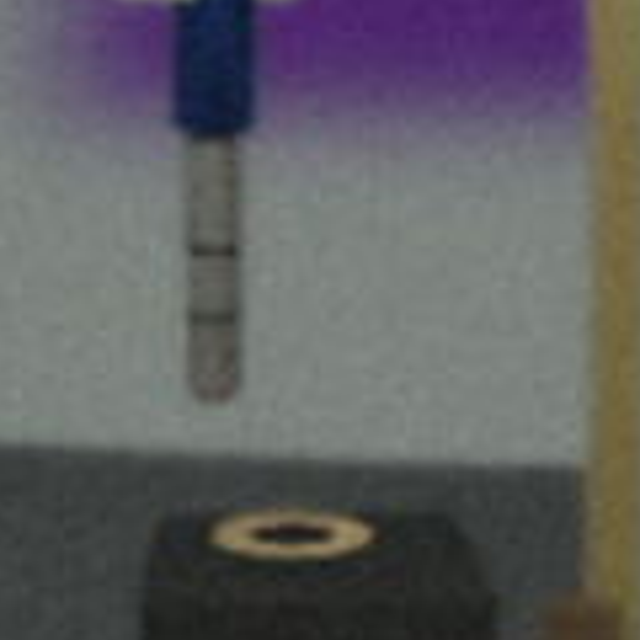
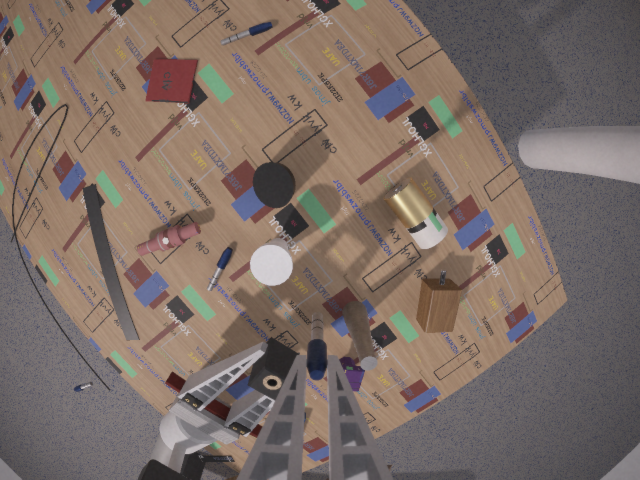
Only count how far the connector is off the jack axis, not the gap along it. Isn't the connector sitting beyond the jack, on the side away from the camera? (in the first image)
Yes

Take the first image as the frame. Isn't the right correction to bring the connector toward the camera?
Yes

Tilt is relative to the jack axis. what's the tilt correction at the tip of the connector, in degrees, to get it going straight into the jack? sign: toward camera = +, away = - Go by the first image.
+2.3°

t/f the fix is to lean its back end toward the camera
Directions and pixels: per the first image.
false

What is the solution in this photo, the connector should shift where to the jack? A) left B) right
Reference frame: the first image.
B
